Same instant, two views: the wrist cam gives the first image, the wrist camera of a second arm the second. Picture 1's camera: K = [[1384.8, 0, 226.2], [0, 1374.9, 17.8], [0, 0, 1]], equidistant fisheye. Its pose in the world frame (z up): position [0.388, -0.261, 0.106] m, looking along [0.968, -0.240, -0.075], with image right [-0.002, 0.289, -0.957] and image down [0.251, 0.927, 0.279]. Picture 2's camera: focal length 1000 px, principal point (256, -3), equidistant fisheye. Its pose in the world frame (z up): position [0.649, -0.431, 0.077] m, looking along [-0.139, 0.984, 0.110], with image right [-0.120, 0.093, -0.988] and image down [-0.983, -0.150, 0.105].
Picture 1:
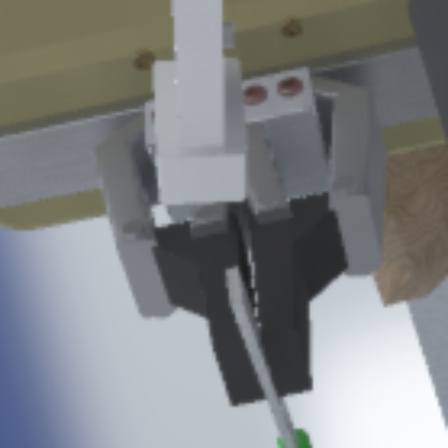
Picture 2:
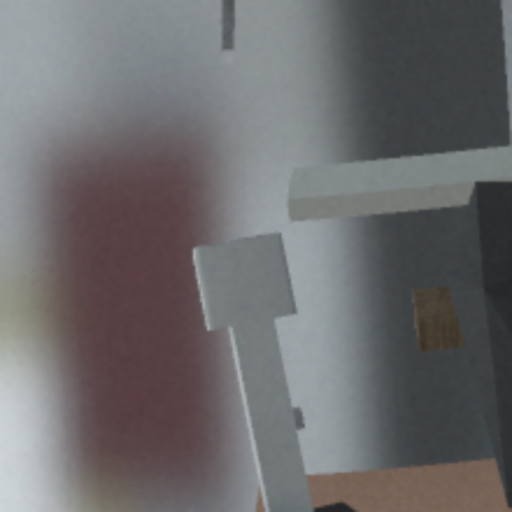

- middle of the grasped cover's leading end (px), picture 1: (200, 155)
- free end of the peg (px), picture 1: (234, 285)
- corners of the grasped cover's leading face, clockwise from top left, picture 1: (156, 110), (239, 106), (247, 201), (159, 206)
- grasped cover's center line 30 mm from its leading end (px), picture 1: (196, 25)
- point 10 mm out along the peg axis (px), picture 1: (221, 251)
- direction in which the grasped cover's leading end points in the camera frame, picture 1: [0.00, 0.65, 0.76]
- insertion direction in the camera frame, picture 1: [0.20, 0.69, 0.70]
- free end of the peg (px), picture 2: (227, 57)
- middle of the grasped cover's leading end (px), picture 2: (234, 243)
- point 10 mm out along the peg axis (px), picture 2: (227, 116)
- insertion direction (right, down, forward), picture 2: [0.00, -0.92, 0.40]
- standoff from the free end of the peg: 31.0 mm
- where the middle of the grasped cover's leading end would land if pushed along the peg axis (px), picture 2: (235, 50)
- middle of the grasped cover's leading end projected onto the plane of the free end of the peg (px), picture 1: (239, 268)
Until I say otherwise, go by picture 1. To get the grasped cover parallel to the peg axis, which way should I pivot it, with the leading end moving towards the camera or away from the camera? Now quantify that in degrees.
towards, 6.8°
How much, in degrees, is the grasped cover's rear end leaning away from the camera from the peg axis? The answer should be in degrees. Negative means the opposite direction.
-6.8
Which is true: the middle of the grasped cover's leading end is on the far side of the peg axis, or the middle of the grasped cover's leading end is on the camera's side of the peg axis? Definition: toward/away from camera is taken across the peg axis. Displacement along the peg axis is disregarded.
far side
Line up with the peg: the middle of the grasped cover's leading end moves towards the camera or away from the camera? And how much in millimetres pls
towards, 2.8 mm
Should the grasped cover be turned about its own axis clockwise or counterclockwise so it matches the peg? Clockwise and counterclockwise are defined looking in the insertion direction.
counterclockwise
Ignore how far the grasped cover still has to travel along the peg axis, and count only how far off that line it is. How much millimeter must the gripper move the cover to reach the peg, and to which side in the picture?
1.8 mm to the left
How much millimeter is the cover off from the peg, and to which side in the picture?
1.8 mm to the right
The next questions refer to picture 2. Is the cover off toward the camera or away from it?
toward
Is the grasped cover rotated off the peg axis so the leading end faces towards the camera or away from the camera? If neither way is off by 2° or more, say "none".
towards
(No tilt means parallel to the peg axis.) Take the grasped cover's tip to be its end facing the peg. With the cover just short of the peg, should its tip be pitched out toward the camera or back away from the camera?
Back away from the camera
